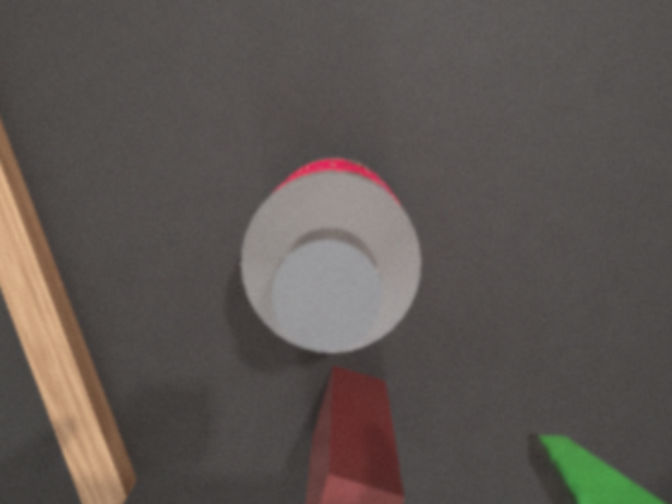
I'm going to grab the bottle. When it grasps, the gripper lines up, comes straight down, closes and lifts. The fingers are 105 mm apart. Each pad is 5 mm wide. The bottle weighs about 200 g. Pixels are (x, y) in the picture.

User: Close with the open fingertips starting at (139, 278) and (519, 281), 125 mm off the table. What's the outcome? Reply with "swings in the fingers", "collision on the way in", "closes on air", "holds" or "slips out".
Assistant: holds
